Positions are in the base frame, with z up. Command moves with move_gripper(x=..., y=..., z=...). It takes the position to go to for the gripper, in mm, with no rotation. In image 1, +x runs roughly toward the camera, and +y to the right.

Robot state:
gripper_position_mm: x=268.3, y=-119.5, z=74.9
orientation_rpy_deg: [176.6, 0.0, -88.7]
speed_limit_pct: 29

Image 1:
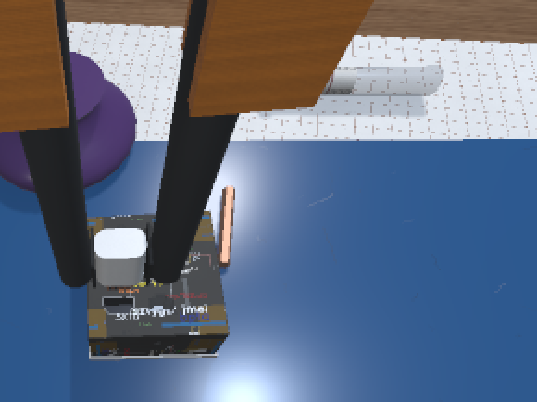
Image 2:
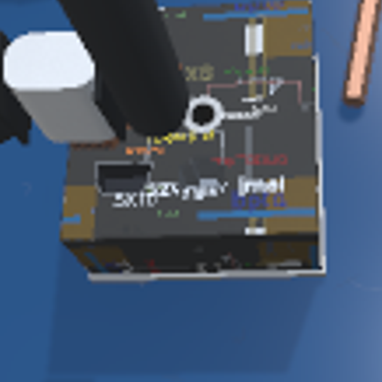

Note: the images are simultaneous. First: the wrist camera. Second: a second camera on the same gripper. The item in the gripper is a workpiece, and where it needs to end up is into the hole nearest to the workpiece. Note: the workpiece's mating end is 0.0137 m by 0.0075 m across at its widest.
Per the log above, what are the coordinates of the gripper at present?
x=268.3, y=-119.5, z=74.9
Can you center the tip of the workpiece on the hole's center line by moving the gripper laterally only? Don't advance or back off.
move_gripper(x=268.3, y=-119.5, z=74.9)
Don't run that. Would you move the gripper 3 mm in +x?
move_gripper(x=271.3, y=-119.5, z=74.9)
